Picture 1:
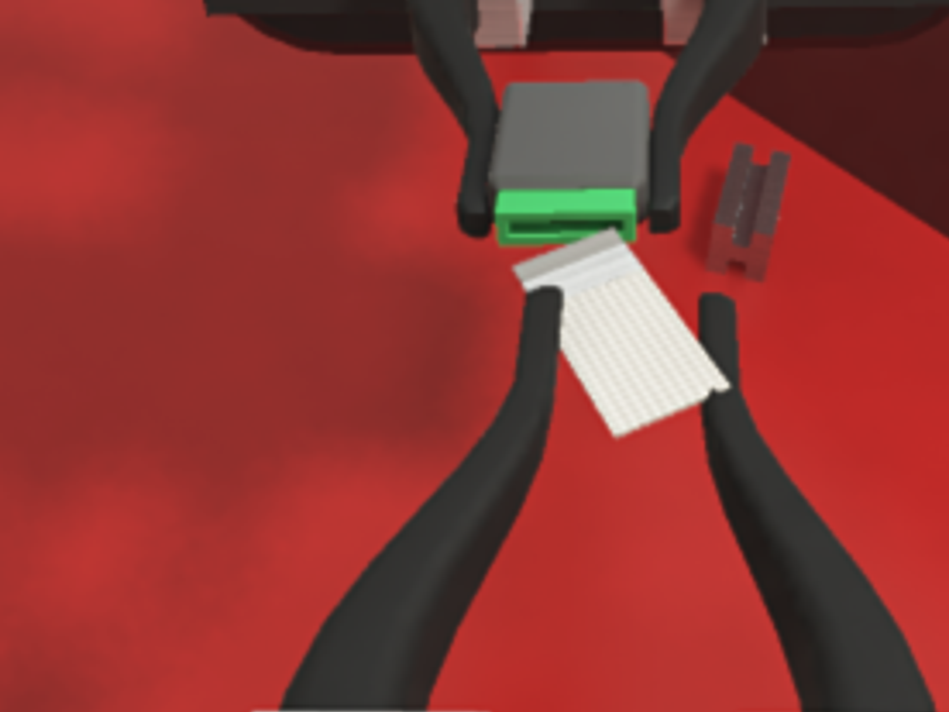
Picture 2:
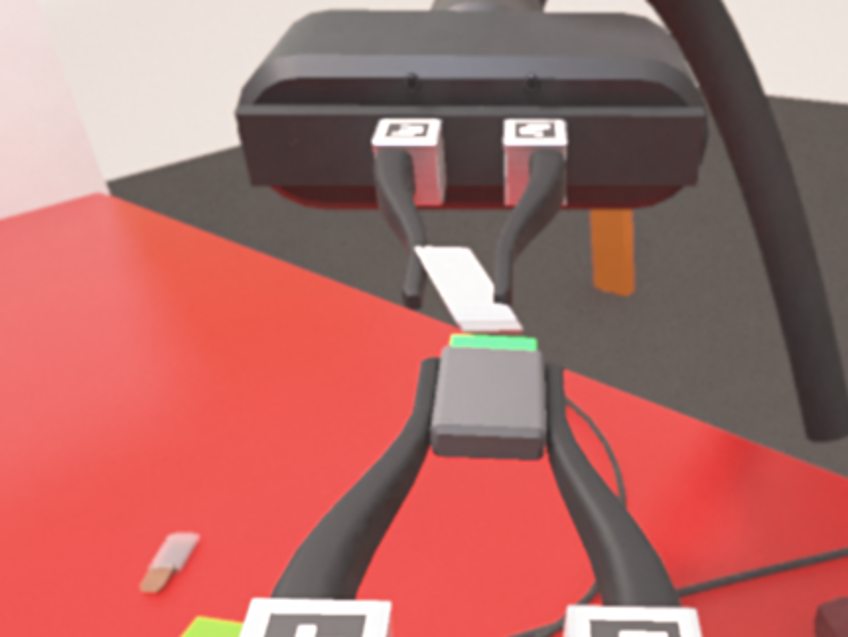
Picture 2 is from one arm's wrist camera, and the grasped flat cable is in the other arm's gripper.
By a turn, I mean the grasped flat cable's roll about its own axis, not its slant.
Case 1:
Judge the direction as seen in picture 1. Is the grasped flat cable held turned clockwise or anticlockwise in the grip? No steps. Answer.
Anticlockwise

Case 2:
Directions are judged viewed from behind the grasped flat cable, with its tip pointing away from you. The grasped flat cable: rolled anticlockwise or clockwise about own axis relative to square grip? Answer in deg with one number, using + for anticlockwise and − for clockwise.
15

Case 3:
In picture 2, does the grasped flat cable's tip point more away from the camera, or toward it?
Toward

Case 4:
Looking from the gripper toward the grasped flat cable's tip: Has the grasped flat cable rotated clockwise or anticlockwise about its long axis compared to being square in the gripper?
Anticlockwise

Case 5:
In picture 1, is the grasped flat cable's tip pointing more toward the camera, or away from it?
Away
